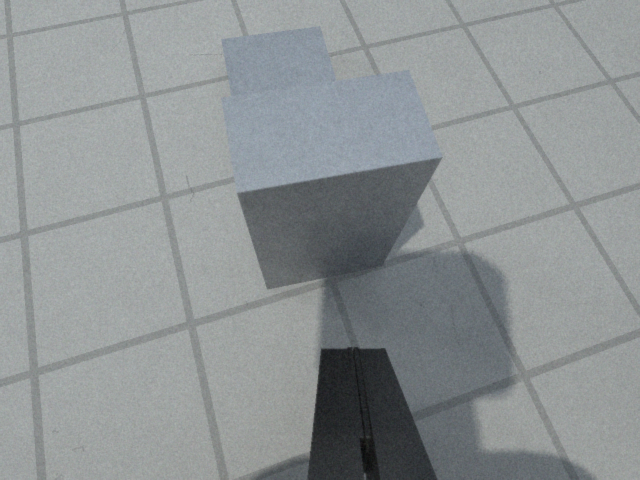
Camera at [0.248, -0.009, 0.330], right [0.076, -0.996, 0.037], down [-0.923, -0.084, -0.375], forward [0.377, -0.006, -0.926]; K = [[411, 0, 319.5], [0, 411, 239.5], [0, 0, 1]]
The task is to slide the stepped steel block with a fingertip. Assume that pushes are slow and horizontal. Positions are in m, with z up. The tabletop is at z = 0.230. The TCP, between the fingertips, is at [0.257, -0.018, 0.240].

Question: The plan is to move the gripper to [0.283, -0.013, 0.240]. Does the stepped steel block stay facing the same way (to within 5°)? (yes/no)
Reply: yes
